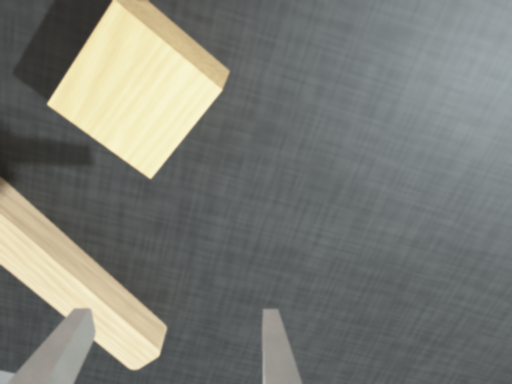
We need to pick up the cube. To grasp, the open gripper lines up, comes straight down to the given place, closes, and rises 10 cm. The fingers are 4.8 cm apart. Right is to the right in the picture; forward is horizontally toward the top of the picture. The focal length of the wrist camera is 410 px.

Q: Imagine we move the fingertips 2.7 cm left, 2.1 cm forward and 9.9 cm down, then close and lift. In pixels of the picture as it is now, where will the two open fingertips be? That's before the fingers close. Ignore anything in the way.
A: (105, 141) and (204, 142)

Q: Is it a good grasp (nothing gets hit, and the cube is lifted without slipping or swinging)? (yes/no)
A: no

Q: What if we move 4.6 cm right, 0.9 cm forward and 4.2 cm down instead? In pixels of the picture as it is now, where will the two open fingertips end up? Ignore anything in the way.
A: (256, 220) and (387, 220)
